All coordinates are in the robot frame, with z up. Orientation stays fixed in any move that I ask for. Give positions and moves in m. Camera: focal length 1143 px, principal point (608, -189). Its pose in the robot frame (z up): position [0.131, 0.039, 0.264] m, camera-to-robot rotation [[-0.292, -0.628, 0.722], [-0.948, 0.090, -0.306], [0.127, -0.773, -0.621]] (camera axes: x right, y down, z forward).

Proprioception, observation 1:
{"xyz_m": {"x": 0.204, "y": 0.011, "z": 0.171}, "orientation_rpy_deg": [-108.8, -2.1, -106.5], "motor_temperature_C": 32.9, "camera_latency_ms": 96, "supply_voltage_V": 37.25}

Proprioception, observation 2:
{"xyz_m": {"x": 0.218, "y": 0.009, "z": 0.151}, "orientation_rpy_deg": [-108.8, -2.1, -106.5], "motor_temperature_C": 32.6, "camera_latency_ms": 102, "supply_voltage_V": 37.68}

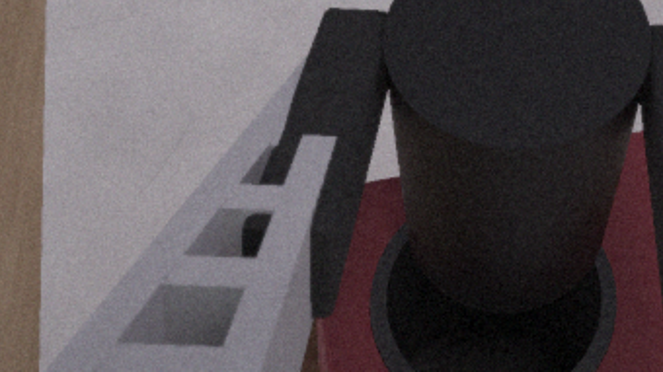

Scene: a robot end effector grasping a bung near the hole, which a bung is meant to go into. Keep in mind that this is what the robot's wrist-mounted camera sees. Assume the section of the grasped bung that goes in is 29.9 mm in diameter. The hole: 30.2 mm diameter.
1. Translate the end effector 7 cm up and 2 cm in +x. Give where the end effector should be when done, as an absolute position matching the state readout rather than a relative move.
{"x": 0.238, "y": 0.009, "z": 0.221}
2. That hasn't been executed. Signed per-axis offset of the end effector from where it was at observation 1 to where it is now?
{"x": 0.014, "y": -0.002, "z": -0.020}
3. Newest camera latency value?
102 ms
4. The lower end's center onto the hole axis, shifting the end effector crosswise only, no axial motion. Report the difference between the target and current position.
{"x": -0.006, "y": 0.003, "z": 0.000}
